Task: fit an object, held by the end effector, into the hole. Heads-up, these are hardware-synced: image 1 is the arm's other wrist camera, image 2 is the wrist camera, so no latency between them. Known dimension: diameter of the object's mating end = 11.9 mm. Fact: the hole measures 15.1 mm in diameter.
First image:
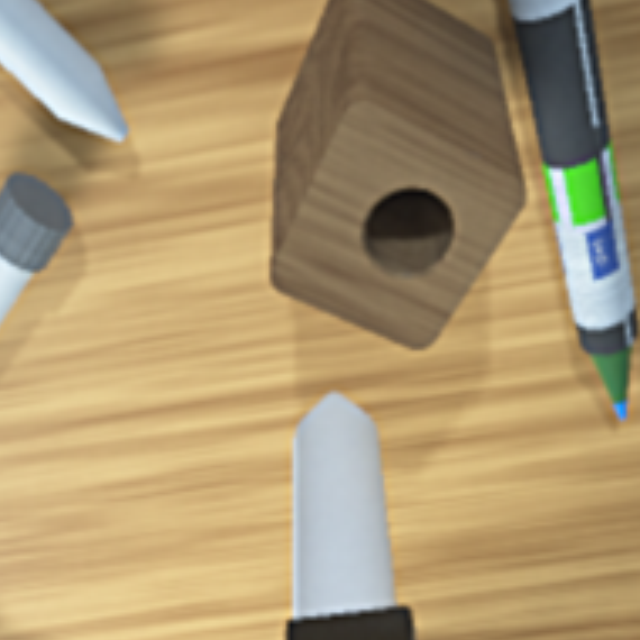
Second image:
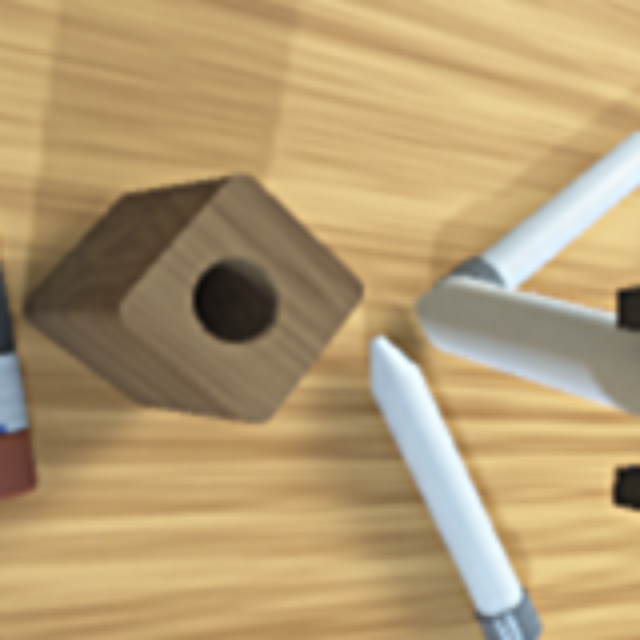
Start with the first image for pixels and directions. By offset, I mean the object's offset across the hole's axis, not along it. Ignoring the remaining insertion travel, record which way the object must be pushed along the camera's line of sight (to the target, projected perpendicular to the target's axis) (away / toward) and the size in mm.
Toward, 1.8 mm
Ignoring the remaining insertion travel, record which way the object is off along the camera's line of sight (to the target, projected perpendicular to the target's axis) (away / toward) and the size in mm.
Away, 1.8 mm
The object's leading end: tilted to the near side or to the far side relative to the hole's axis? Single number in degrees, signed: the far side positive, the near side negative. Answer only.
8.6
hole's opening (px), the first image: (409, 234)
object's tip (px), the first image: (334, 401)
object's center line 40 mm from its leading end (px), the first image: (343, 577)
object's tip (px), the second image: (422, 305)
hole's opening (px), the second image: (236, 301)
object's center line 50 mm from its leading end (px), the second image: (610, 359)
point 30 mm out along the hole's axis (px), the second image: (319, 301)
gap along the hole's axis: 38.7 mm
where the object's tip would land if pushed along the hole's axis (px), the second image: (307, 304)
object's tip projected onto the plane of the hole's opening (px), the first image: (331, 251)
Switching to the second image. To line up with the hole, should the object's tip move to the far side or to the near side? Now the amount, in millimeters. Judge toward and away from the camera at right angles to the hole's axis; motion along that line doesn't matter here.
near side, 13.3 mm
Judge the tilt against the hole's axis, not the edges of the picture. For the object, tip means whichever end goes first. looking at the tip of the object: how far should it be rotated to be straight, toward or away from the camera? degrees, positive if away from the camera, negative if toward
-3.1°
